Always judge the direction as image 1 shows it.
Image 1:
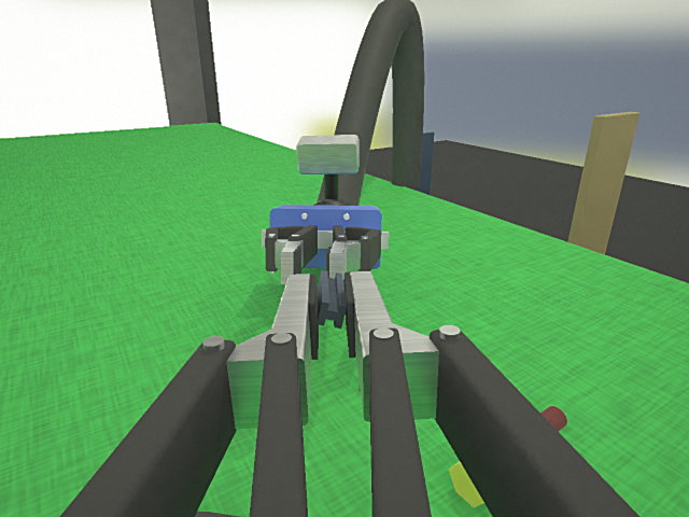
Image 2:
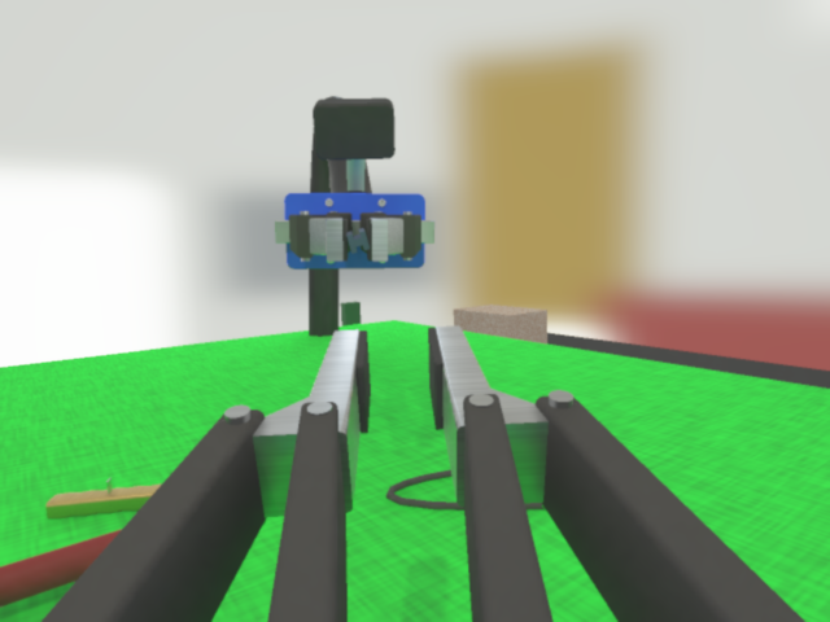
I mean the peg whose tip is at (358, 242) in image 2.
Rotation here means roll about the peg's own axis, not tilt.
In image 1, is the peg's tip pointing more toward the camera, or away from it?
away
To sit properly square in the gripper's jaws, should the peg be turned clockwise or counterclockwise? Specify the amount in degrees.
14° counterclockwise
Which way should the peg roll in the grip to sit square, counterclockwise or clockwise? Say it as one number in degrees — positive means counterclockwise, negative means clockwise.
14
